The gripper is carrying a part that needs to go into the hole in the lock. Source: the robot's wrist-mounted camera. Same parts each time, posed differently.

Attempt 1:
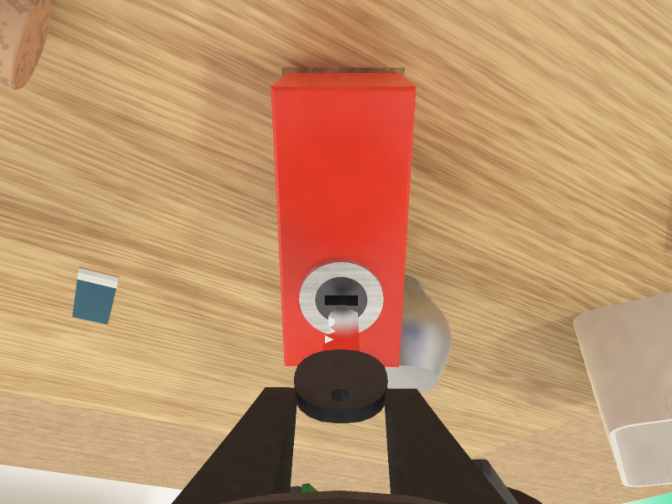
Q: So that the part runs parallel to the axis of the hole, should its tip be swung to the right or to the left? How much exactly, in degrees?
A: 0°

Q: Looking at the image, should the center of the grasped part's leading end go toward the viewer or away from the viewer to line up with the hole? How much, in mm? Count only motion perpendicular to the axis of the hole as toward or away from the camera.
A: 0.0 mm
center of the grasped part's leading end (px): (341, 311)
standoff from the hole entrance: 6.1 mm

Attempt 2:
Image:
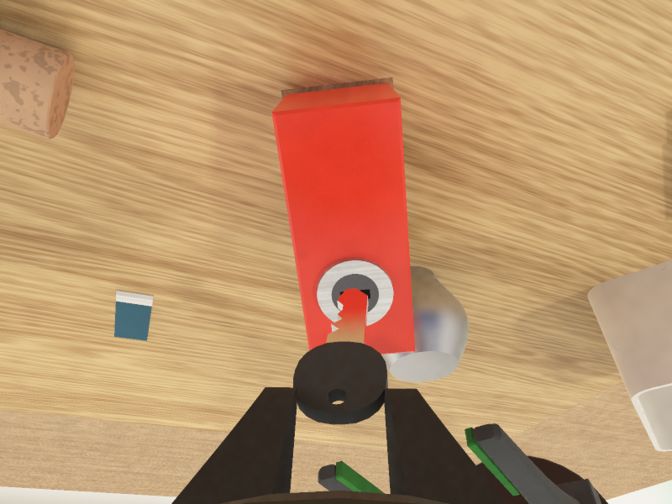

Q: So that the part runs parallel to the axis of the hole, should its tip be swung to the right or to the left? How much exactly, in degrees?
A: 6° left

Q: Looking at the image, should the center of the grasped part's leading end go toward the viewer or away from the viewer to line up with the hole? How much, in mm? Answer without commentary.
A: 11.8 mm away
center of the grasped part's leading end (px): (352, 292)
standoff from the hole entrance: 20.2 mm

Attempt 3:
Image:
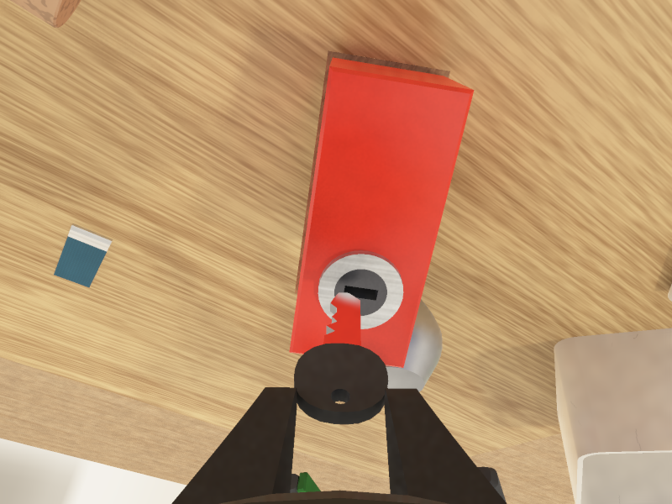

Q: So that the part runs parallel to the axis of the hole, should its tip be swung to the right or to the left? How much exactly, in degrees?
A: 1° left

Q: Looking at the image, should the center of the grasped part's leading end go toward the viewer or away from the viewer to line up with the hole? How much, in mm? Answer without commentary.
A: 2.1 mm away
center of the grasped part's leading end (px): (343, 296)
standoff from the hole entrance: 5.8 mm

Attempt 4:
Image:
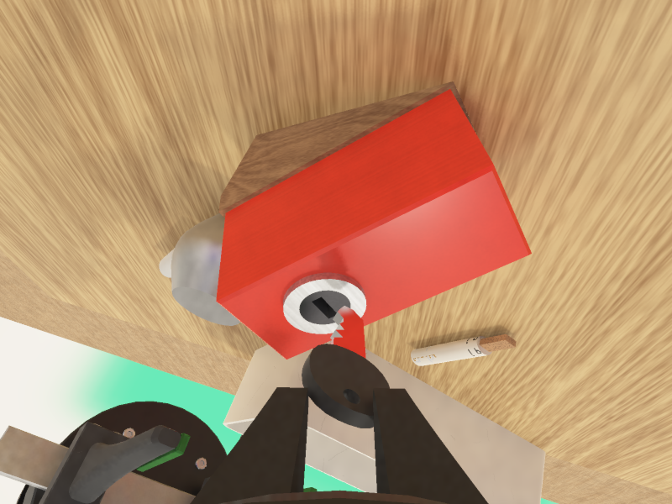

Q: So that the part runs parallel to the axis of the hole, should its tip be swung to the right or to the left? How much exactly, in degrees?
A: 4° left

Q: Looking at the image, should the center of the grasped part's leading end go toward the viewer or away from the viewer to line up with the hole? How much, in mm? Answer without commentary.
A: 4.5 mm away
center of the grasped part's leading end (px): (346, 311)
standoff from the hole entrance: 5.9 mm
